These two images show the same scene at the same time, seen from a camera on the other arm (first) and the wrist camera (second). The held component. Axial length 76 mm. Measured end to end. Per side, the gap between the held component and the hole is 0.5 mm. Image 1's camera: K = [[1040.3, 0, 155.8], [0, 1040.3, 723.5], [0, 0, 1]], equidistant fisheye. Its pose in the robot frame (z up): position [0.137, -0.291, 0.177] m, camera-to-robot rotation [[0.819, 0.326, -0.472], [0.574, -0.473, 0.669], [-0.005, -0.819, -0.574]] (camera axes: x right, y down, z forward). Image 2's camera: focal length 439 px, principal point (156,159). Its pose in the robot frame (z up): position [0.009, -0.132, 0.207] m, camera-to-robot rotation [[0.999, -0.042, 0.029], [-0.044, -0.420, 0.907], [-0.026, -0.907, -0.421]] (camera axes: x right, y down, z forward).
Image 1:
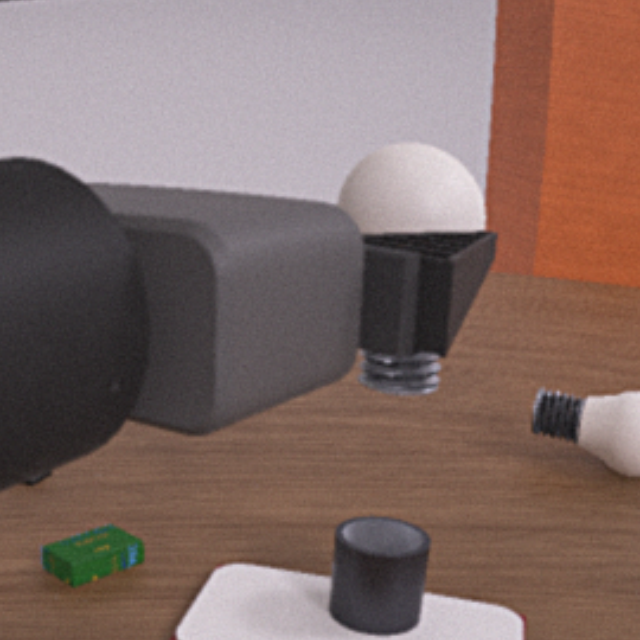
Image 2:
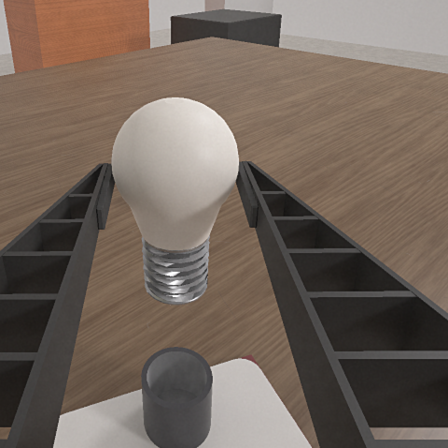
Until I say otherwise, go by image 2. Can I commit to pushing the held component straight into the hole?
Yes. It's lined up and straight, so slide it straight in.
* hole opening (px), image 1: (383,535)
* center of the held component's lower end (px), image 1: (398,385)
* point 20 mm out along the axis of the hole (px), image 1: (388,479)
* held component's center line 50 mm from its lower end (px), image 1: (410,228)
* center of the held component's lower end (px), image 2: (175,284)
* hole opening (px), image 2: (176,375)
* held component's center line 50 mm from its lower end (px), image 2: (174,172)
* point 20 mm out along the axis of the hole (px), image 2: (176,343)
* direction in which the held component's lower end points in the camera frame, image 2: [0.03, 0.91, 0.42]
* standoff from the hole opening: 52.1 mm
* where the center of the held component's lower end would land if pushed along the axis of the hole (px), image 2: (176,375)
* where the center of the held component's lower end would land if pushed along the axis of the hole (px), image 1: (383,535)
